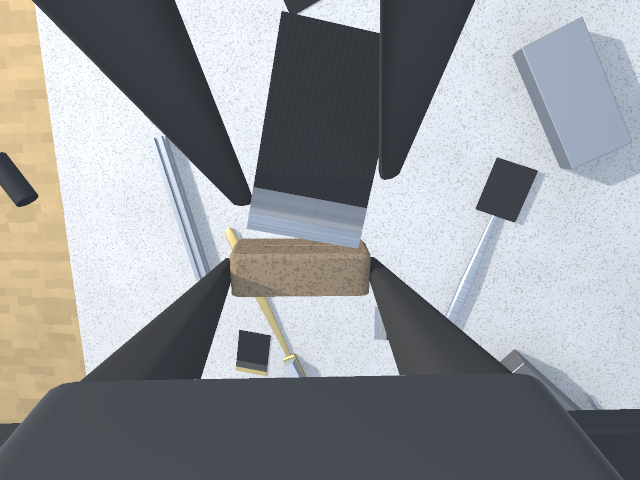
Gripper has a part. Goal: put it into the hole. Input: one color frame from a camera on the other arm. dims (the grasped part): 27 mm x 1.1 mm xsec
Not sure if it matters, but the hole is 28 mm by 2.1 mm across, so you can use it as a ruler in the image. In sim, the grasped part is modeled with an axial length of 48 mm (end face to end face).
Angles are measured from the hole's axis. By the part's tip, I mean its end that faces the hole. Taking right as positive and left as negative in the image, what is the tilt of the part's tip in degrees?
-11°
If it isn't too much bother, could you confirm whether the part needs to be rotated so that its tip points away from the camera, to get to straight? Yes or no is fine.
Yes
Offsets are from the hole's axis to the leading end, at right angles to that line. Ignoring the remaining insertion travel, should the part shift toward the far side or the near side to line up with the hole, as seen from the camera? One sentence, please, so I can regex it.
It should shift toward the far side.
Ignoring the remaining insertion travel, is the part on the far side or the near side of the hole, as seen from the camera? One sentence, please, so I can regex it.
It is on the near side.
